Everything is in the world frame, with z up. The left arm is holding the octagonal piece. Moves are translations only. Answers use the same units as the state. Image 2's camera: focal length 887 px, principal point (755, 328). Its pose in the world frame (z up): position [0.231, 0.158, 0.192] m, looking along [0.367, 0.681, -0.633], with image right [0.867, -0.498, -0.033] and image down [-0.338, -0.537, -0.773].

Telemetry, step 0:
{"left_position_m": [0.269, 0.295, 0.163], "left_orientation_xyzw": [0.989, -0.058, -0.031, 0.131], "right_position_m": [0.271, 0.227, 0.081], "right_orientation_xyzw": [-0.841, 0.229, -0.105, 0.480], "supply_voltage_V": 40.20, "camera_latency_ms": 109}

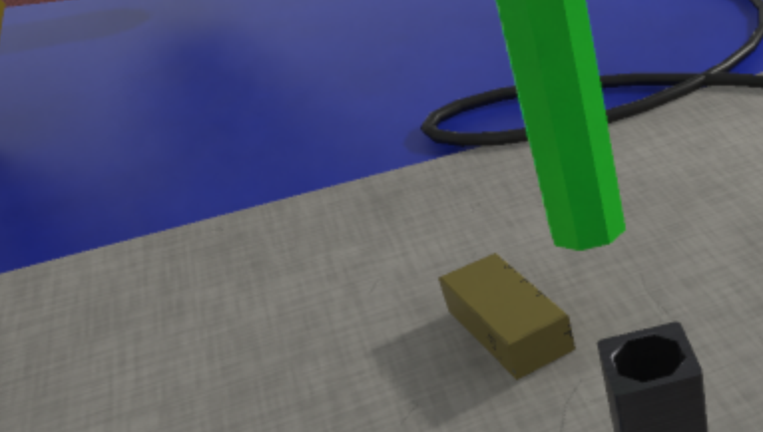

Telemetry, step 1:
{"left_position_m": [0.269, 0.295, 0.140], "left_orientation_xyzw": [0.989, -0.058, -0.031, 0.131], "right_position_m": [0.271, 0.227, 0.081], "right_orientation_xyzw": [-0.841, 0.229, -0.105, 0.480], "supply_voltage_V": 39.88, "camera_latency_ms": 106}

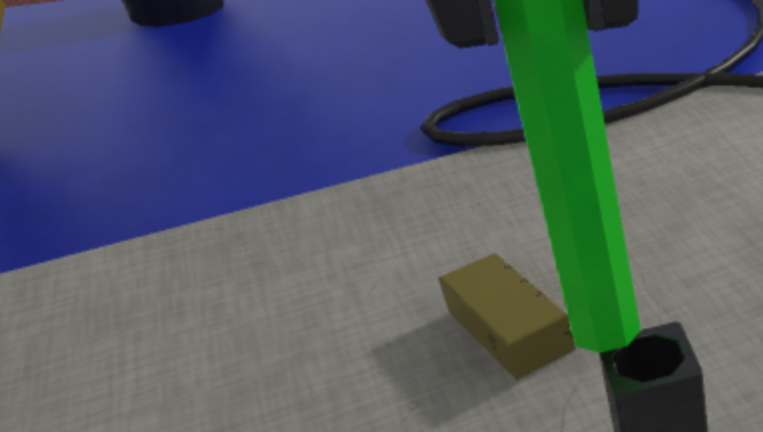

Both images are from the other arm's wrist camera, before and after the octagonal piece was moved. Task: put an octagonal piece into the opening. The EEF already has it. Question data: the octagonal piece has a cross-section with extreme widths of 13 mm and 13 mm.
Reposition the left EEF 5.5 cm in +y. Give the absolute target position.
[0.269, 0.350, 0.140]
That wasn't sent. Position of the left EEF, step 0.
[0.269, 0.295, 0.163]
